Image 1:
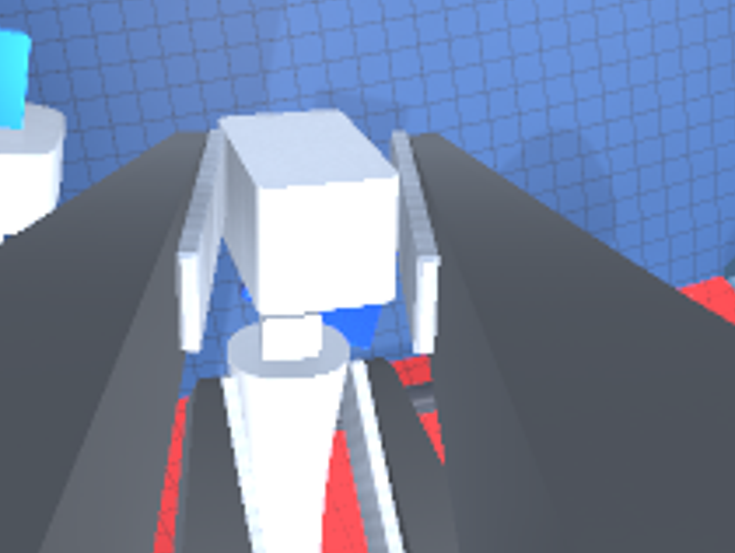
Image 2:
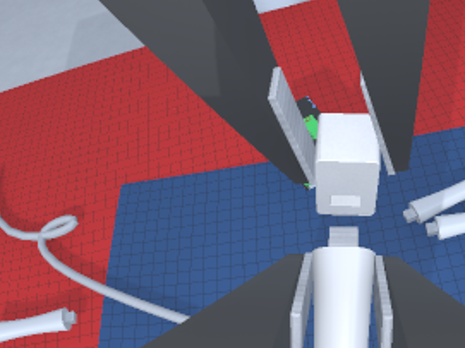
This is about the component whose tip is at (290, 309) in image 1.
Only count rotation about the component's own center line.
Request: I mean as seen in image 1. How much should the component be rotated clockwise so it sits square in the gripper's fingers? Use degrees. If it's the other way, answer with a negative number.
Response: -4
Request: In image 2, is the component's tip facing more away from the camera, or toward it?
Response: away
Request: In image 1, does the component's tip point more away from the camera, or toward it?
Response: toward
